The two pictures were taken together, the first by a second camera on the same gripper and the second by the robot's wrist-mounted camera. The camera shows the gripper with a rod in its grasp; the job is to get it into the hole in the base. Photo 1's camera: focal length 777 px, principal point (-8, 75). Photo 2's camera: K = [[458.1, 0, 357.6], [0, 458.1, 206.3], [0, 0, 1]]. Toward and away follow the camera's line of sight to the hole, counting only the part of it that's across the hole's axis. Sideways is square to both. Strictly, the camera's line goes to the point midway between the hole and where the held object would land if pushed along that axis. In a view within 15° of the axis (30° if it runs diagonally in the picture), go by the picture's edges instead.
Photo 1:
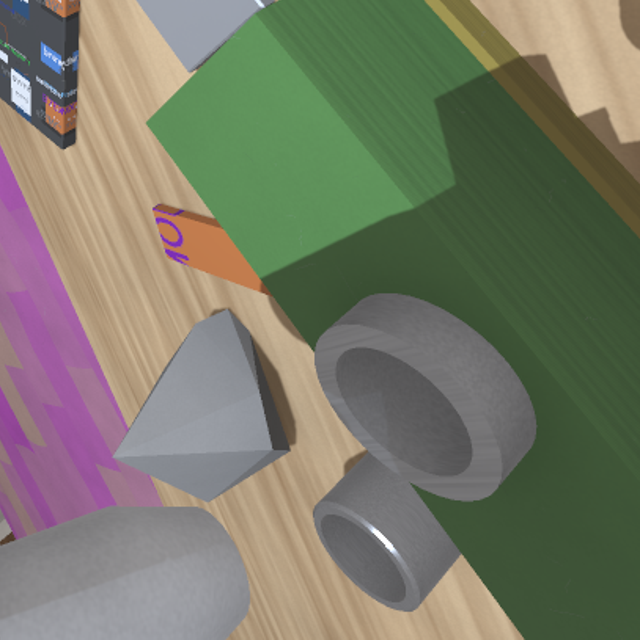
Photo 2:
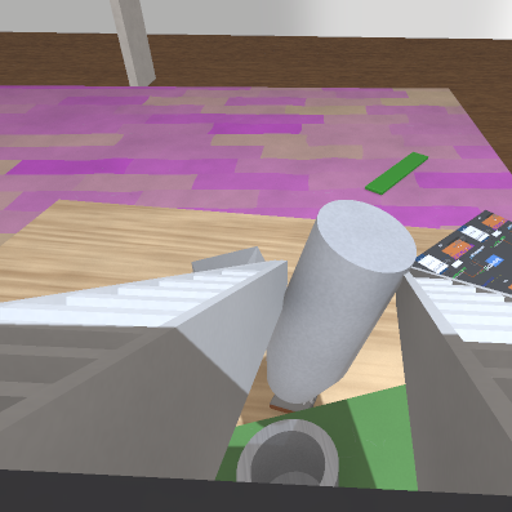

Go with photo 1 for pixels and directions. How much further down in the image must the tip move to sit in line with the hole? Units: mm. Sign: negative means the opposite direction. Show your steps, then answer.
Tip at (211, 563), hole at (399, 410)
Gap along the axis ≈ 43.6 mm
Pushed straight in, it lands at (388, 389)
Its miss has a component of 22.3 px up in the image
Scale that way ≈ 7.12 px/mm
Offset = 22.3 / 7.12 = 3.1 mm
Answer: 3.1
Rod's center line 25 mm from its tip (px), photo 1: (62, 628)
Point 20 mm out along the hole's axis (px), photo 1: (325, 485)
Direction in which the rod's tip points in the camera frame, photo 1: [0.90, -0.06, 0.44]
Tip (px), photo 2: (294, 377)
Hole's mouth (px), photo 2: (288, 465)
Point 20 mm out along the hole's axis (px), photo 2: (284, 428)
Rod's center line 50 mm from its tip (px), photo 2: (363, 242)
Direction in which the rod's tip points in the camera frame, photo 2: [-0.37, 0.77, 0.53]
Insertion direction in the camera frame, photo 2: [-0.03, 0.85, 0.53]
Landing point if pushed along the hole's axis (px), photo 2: (300, 465)

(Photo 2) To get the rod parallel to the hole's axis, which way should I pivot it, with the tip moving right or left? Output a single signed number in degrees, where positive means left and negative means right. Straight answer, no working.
-19

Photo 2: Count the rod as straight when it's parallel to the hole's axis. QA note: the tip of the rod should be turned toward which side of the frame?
Right
